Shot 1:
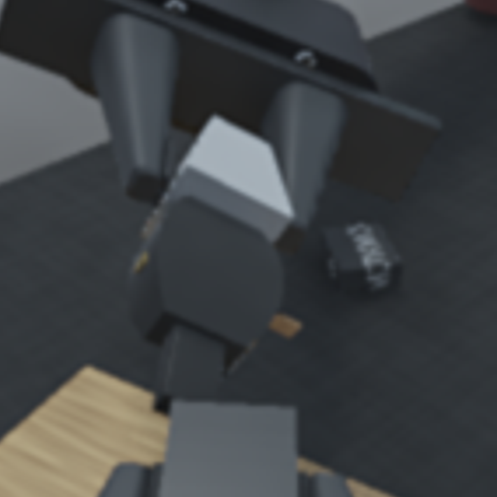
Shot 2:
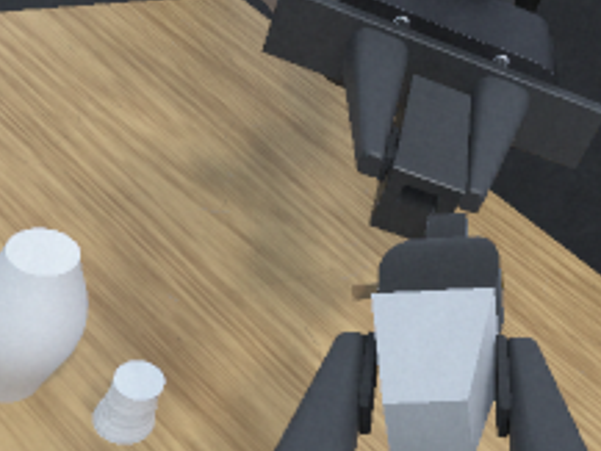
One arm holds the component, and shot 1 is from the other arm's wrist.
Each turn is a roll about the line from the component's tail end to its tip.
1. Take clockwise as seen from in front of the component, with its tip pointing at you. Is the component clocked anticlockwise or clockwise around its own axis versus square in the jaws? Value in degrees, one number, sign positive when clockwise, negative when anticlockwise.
7

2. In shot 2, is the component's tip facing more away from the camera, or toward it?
away

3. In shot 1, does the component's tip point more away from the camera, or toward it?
toward
